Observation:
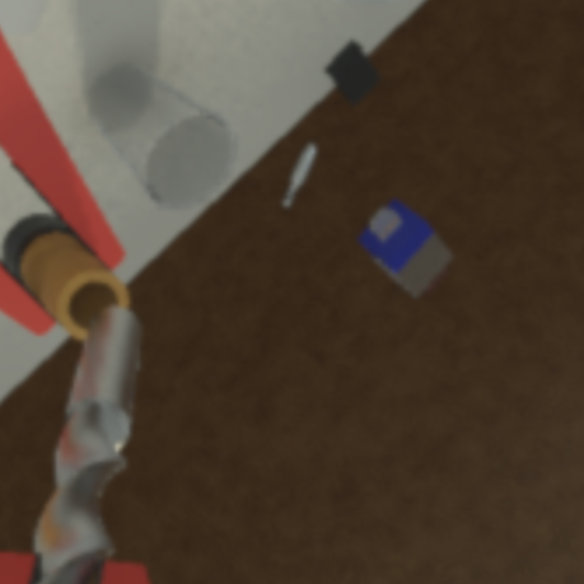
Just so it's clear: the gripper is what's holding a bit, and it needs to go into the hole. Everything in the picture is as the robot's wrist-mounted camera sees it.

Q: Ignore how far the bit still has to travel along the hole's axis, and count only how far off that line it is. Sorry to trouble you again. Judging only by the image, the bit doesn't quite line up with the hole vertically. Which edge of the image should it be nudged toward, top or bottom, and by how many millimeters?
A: Top, 2.4 mm

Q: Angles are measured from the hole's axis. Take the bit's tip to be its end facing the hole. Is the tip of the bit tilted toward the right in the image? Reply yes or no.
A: yes

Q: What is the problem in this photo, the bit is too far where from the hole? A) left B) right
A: B

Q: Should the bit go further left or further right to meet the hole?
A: left
